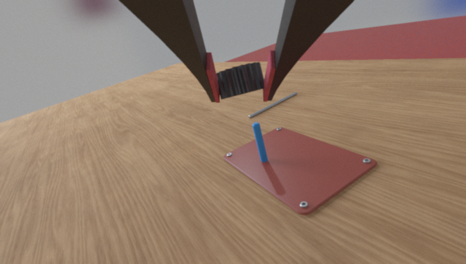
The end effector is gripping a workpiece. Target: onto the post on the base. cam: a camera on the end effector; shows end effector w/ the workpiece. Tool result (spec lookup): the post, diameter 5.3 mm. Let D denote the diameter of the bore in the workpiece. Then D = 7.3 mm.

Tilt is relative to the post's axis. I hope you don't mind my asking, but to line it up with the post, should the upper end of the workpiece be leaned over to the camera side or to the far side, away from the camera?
Camera side
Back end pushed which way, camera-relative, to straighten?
Toward the camera.
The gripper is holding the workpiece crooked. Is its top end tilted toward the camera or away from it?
away
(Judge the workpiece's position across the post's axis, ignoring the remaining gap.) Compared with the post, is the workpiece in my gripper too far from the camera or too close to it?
It's too close to the camera.
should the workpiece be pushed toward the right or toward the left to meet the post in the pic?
toward the right
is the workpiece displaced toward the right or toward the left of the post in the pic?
toward the left
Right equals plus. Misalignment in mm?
-3 mm
